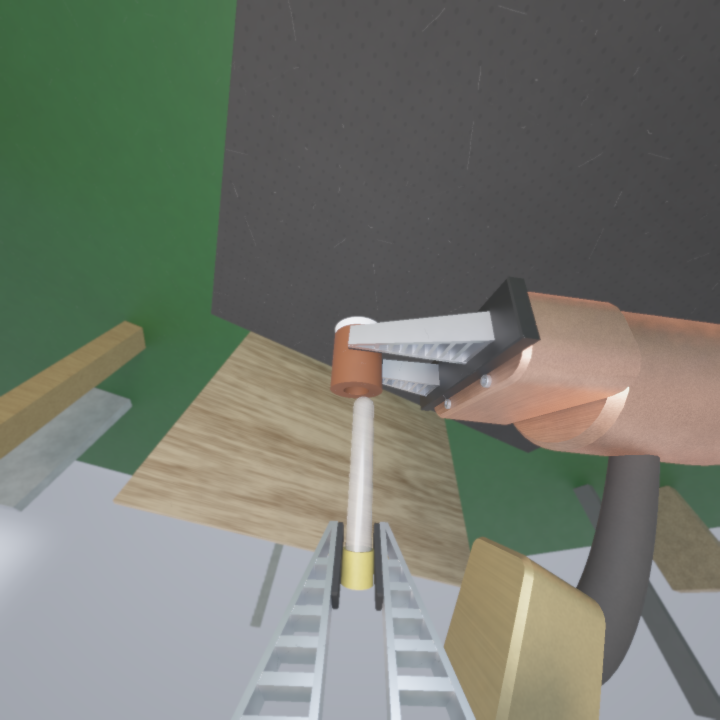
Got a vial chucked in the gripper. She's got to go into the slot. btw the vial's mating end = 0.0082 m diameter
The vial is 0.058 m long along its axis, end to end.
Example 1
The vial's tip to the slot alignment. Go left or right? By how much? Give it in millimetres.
Left, 3.4 mm
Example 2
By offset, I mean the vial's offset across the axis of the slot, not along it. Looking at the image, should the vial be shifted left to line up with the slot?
Yes
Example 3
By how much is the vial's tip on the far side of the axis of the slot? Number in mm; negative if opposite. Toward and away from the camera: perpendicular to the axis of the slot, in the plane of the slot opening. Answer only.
-1.4
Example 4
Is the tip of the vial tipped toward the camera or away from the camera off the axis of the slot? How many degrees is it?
Away, 2.1 degrees
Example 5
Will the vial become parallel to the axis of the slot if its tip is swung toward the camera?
Yes
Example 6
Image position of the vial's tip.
[364, 397]
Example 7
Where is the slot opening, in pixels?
[356, 390]
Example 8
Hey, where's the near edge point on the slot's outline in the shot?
[356, 386]
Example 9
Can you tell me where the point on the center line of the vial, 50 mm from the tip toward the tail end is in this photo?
[358, 548]
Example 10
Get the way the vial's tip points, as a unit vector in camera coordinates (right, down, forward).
[0.04, -0.88, 0.47]
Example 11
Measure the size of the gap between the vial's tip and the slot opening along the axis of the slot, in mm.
3.1 mm
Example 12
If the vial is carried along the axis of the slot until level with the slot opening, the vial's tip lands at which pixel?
[364, 390]
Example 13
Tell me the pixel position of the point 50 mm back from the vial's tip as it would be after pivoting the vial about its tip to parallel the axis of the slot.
[360, 547]
